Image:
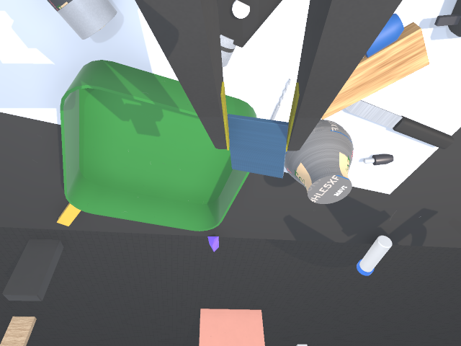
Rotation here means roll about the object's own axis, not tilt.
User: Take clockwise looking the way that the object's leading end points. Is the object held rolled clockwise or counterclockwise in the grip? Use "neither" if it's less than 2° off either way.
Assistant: Clockwise
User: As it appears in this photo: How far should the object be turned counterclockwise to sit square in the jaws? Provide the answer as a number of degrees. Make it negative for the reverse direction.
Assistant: 13
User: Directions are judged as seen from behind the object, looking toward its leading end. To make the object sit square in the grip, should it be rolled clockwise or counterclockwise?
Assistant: Counterclockwise
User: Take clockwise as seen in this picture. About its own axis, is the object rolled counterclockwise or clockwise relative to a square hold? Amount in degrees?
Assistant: 13° clockwise
